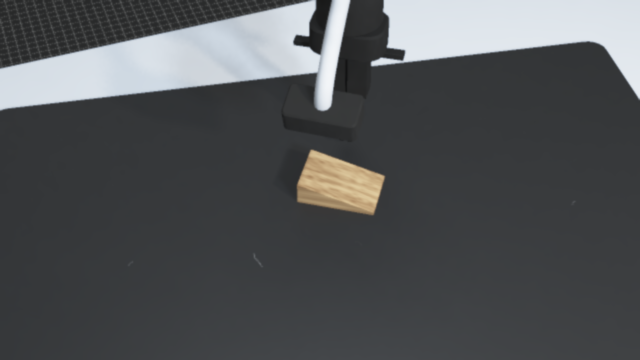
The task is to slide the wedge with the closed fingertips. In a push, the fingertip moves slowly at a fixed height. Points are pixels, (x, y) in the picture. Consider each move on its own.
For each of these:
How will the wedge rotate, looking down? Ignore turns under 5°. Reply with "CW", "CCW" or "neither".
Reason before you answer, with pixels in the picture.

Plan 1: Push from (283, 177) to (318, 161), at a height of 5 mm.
Center of mass: (332, 182)
Looking along the push, its line passes 32 mm left of the center of mass.
Pushing on the left turns it clockwise.
Answer: CW

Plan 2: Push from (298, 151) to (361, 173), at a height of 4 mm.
Center of mass: (332, 182)
Looking along the push, its line passes 26 mm left of the center of mass.
Pushing on the left turns it clockwise.
Answer: CW

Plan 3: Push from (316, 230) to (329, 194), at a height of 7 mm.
Center of mass: (332, 182)
Looking along the push, its line passes 1 mm right of the center of mass.
That leaves almost no lever to turn it.
Answer: neither

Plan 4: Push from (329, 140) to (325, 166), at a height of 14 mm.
Center of mass: (332, 182)
Looking along the push, its line passes 8 mm right of the center of mass.
Pushing on the right turns it counterclockwise.
Answer: CCW

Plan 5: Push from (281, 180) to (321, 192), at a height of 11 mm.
Center of mass: (332, 182)
Looking along the push, its line passes 19 mm right of the center of mass.
Pushing on the right turns it counterclockwise.
Answer: CCW

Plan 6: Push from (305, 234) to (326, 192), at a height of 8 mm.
Center of mass: (332, 182)
Looking along the push, its line passes 1 mm left of the center of mass.
That leaves almost no lever to turn it.
Answer: neither
